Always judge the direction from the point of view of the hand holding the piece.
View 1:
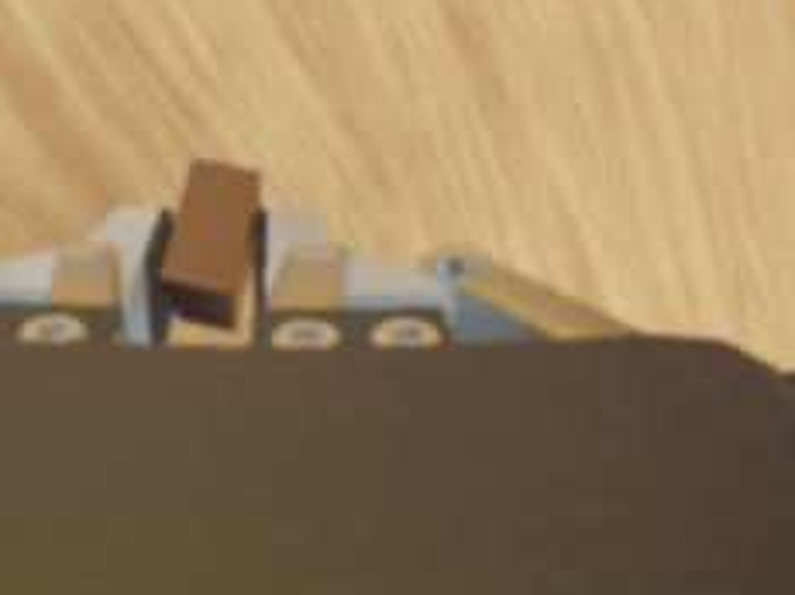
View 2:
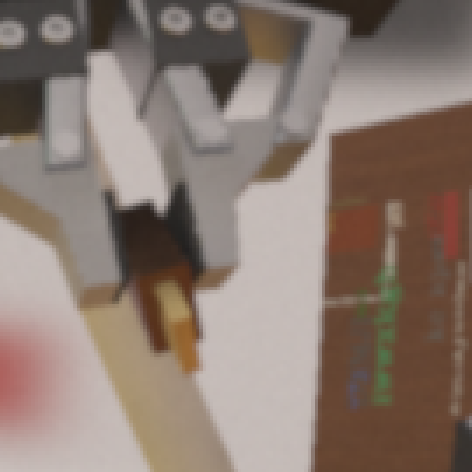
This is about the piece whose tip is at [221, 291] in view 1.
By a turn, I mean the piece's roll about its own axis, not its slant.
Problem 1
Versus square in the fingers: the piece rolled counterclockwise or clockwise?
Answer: Clockwise
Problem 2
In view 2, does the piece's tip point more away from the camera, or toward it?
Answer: Toward
